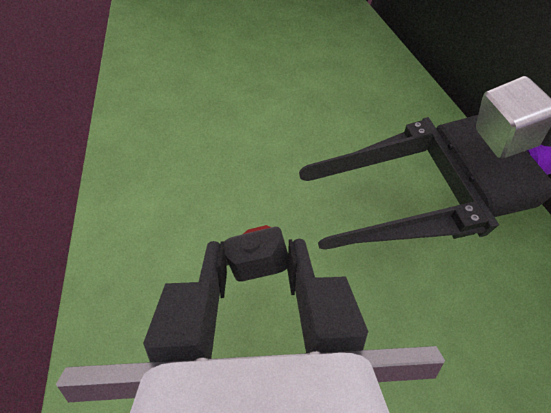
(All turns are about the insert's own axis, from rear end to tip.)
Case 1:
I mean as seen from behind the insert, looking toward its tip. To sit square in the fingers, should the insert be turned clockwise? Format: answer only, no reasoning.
yes

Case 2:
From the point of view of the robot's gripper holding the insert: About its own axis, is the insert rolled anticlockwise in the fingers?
yes
